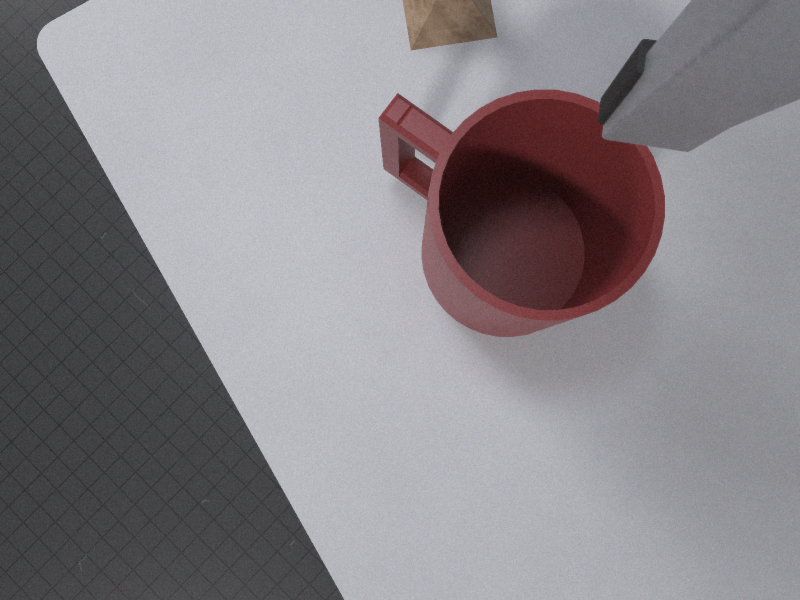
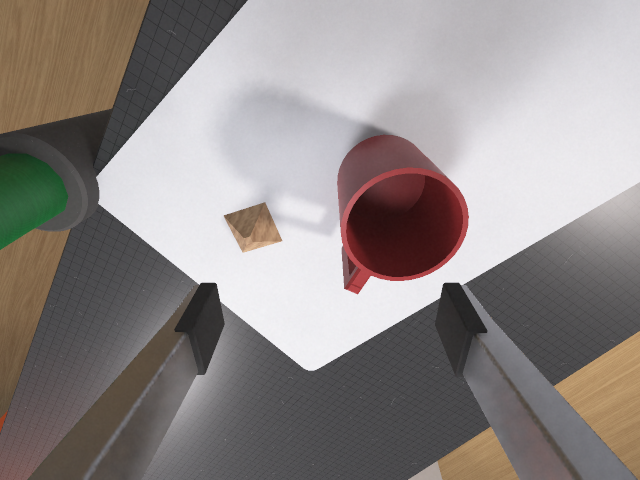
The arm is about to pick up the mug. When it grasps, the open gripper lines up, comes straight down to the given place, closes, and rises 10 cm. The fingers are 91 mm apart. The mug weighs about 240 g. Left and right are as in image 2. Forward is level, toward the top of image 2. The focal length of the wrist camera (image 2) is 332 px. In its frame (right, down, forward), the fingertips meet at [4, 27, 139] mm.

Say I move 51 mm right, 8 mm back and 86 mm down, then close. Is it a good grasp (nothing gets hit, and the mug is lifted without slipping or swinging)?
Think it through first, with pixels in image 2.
Open fingertips: [336, 231] and [476, 230]
Their height above the table: 93 mm
Way in: clear.
The fingers overlap it by 4 mm from their tips.
Width at the pads: 80 mm
Once gripped, the pads press on it head-on.
Weight: about 240 g
Center of mass: [385, 204], 5 mm horizontally from the middle of where it's gripped
The pads can hold that.
Answer: Yes.

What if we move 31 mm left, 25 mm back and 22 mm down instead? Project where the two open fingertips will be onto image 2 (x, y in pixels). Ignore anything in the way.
[181, 314] and [357, 314]

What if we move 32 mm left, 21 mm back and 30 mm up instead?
[121, 398] and [364, 400]
